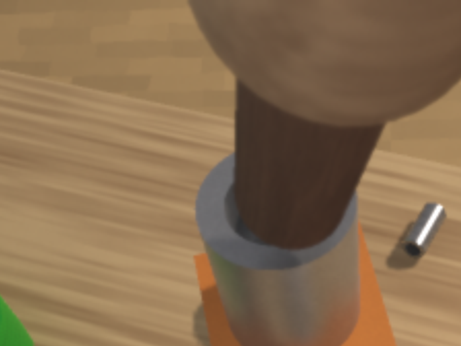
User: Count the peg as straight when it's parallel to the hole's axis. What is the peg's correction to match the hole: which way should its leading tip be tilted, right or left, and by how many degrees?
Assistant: Right, 7 degrees
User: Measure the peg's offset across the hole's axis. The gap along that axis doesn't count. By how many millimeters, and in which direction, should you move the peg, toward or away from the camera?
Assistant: 8.2 mm away from the camera
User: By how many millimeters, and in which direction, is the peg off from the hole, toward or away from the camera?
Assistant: 8.2 mm toward the camera
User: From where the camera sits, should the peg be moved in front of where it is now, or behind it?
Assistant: behind
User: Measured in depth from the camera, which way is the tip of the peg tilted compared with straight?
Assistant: Away from the camera
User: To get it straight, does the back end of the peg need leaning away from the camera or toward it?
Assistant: Away from the camera
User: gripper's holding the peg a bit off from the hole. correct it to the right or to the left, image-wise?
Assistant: to the left
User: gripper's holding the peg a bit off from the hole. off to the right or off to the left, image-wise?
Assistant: to the right
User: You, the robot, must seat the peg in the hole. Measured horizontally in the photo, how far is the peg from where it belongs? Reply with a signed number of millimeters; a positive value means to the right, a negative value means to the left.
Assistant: +3.2 mm
